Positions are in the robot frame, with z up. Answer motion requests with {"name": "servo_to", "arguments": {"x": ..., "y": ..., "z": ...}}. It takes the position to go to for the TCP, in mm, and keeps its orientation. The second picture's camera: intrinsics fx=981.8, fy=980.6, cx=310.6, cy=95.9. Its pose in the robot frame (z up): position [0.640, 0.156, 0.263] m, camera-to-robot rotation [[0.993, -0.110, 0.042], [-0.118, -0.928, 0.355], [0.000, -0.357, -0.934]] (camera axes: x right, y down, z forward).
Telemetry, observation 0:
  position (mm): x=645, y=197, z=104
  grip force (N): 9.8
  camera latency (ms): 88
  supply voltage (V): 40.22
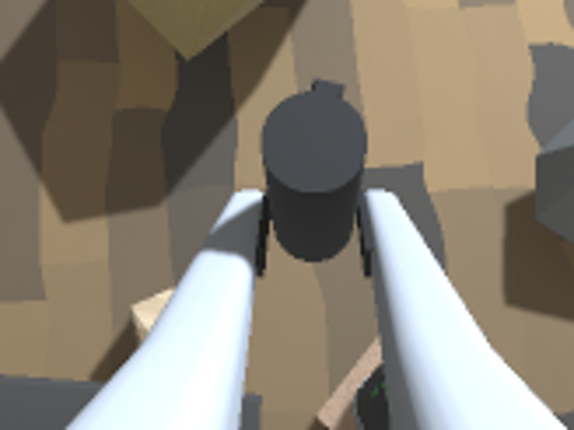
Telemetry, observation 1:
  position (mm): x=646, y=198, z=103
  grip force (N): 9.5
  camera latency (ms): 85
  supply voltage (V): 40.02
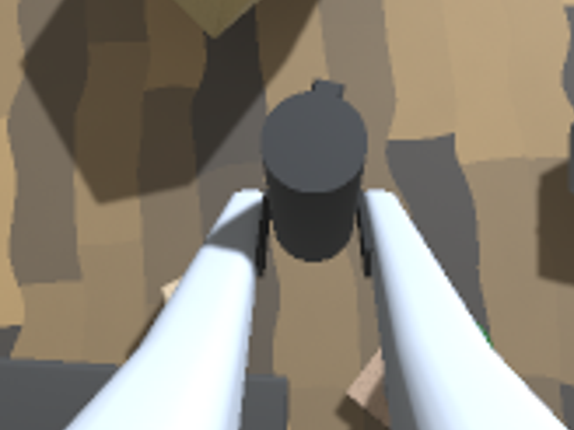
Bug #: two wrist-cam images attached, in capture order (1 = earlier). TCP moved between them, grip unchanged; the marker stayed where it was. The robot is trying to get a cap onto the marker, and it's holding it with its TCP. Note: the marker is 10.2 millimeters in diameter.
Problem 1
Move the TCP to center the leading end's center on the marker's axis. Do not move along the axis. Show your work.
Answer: Now at x=646, y=198, z=103
Move by x=24, y=-24, z=0
x: 646 + 24 = 670
y: 198 - 24 = 174
z: 103 + 0 = 103
Answer: {"name": "servo_to", "arguments": {"x": 670, "y": 174, "z": 103}}

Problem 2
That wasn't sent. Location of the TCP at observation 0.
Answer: x=645, y=197, z=104
